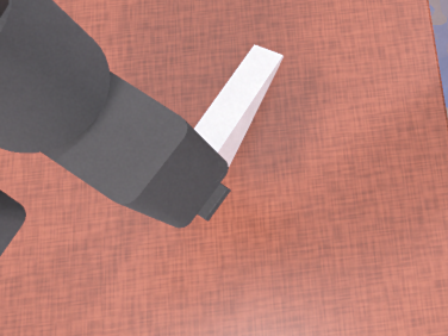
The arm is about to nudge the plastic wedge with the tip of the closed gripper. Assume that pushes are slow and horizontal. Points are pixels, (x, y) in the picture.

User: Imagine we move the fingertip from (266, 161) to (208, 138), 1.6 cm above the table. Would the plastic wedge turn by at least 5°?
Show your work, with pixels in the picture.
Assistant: In the picture, it goes mostly left.
The center of mass is at (229, 117).
The push's line passes below the center of mass.
Pushing left, below the center of mass, turns it clockwise.
Answer: Yes
